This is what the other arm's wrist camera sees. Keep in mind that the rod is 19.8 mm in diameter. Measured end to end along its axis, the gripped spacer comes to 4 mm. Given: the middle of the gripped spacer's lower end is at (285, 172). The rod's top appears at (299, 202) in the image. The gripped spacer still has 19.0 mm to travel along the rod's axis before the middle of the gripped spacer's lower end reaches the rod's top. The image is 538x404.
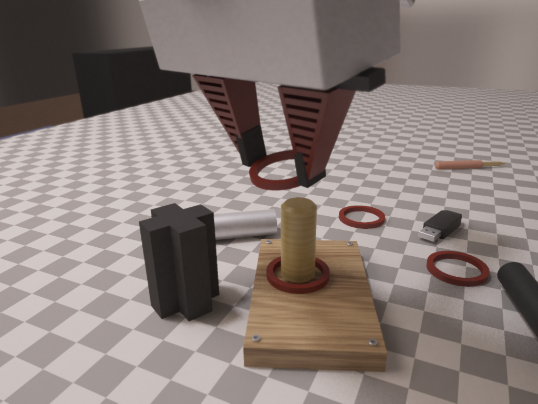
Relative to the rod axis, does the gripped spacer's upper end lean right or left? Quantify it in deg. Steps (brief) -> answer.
Leading end at (285, 172)
10 mm back along its center line: (282, 155)
If it were straight, that would be at (285, 153)
The difference has a component of 3.1 px left
At about 1.97 px/mm, that's 3.1 / 1.97 = 1.6 mm
Its upper end leans asin(1.6 / 10) = 9° that way, so its leading end points right
Answer: 9 degrees left

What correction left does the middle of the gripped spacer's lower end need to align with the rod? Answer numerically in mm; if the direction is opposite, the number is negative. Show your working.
Leading end at (285, 172), rod at (299, 202)
Gap along the axis ≈ 19.0 mm
Pushed straight on, it lands at (285, 206)
Its miss has a component of 13.7 px left
Scale that way ≈ 1.85 px/mm
Offset = 13.7 / 1.85 = 7.4 mm
Answer: -7.4

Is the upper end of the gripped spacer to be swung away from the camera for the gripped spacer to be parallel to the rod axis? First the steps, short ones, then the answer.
If it were straight, the gripped spacer would be seen about 71° from end-on
It's seen about 63° from end-on
Its upper end leans 71 - 63 = 8° toward the camera, so its leading end points away from the camera
Answer: yes

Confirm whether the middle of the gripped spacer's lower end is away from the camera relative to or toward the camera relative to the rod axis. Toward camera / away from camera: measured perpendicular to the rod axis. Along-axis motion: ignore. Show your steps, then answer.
Leading end at (285, 172), rod at (299, 202)
Gap along the axis ≈ 19.0 mm
Pushed straight on, it lands at (285, 206)
Its miss has a component of 3.4 px toward the camera
Scale that way ≈ 0.73 px/mm
Offset = 3.4 / 0.73 = 4.7 mm
Answer: toward

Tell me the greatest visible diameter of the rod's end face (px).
29

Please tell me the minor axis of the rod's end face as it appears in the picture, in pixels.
11

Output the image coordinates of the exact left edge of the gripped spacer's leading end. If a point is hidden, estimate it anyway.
(250, 177)

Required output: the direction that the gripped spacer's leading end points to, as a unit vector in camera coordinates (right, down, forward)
[0.18, 0.84, 0.50]

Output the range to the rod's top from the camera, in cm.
22.9 cm

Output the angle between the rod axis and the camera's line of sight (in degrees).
67

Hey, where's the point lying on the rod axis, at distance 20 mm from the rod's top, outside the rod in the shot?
(299, 167)

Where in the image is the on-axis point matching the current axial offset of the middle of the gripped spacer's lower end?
(299, 169)
